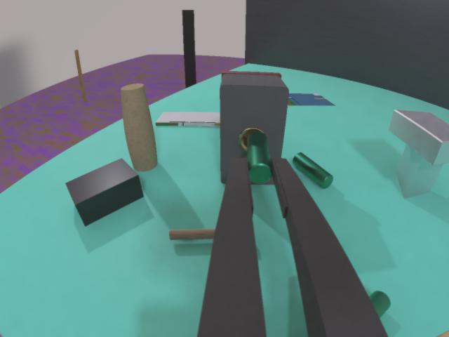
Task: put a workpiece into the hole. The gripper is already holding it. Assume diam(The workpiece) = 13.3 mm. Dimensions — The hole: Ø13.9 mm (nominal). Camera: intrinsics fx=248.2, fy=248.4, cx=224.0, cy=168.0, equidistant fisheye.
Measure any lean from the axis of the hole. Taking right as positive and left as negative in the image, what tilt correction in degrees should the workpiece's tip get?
-2°
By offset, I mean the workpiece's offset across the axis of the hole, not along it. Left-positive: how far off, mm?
-3 mm
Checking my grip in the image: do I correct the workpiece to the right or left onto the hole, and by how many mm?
Left, 3 mm
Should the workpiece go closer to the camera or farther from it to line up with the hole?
Farther
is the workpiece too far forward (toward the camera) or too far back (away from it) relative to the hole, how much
too far forward, 4 mm
